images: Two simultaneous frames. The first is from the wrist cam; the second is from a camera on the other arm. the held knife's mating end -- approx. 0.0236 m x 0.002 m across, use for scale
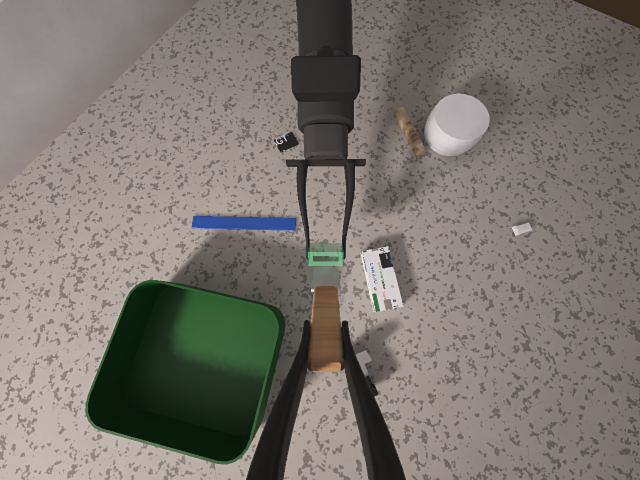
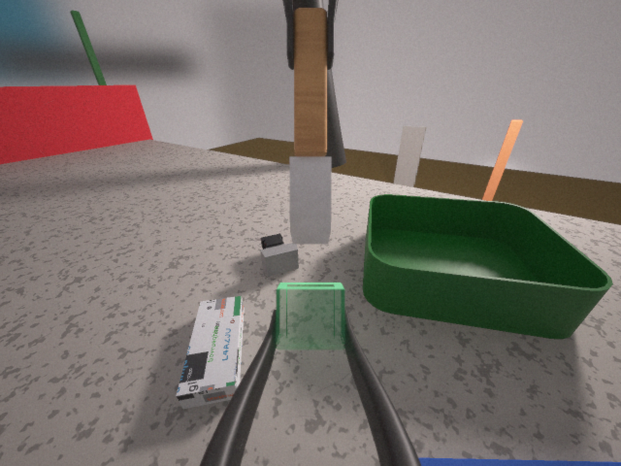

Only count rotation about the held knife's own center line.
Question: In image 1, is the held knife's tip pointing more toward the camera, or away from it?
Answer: away
